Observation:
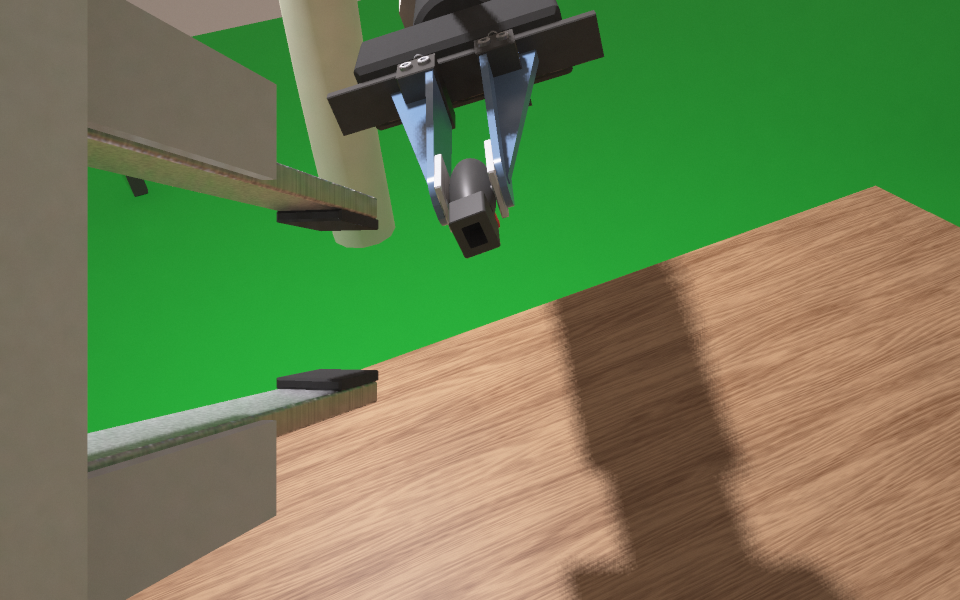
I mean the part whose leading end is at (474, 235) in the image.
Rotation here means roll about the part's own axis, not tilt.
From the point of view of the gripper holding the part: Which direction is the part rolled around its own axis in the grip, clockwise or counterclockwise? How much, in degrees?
Clockwise, 5°
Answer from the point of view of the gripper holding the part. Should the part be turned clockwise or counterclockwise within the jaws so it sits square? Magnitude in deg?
Counterclockwise, 5°
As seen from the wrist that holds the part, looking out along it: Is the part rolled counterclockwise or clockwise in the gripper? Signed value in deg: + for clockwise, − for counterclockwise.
5
